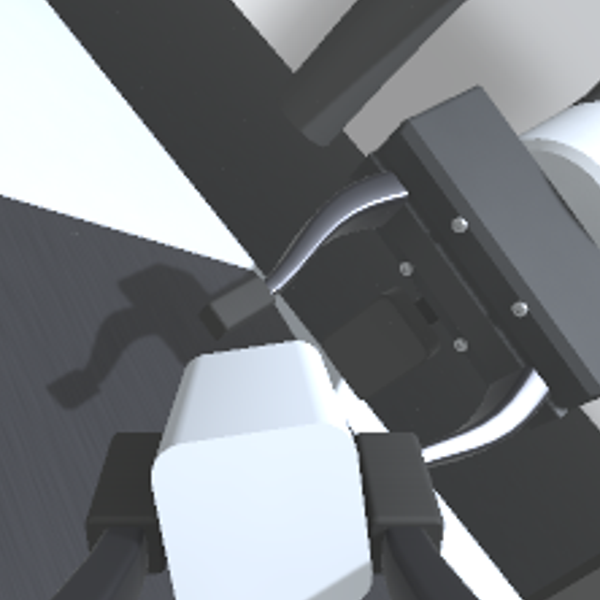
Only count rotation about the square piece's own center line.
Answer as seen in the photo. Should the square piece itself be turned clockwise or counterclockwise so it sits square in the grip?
Clockwise

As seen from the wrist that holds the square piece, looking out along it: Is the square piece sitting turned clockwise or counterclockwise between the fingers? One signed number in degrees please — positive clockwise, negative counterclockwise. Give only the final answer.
-9

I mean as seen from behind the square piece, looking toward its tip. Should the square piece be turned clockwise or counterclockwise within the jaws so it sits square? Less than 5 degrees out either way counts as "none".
Clockwise

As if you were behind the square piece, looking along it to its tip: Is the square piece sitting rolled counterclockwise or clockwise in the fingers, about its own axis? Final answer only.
Counterclockwise
